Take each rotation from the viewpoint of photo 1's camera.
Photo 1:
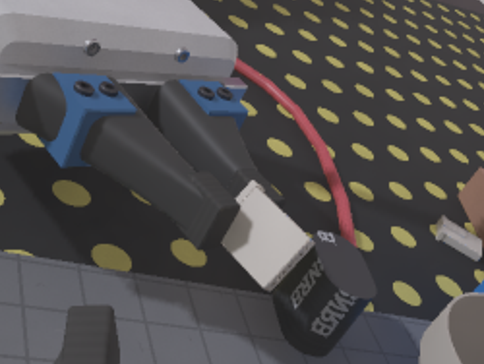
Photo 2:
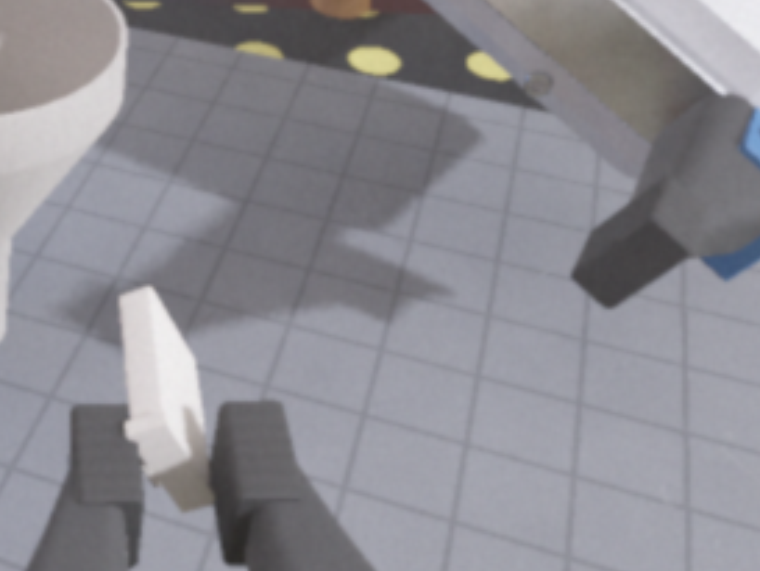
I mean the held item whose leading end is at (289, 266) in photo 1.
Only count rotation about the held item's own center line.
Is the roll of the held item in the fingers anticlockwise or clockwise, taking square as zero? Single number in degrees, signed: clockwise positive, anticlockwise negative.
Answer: 26
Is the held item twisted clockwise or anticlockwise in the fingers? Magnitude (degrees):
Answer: 26° clockwise
